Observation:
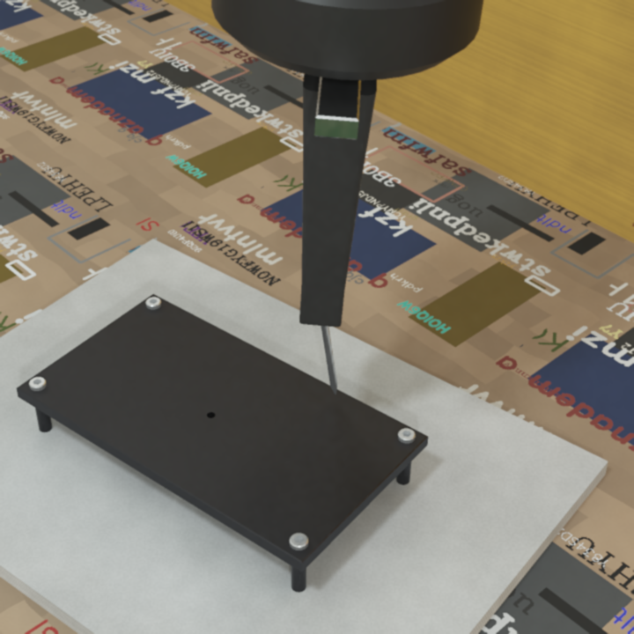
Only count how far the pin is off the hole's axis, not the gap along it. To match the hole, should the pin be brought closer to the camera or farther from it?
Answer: Closer

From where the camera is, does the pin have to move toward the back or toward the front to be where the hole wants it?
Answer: front

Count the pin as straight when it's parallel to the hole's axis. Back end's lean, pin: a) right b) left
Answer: b

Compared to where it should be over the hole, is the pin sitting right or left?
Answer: right

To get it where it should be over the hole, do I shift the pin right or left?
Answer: left

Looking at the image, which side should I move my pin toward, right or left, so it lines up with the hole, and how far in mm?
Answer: Left, 44.1 mm
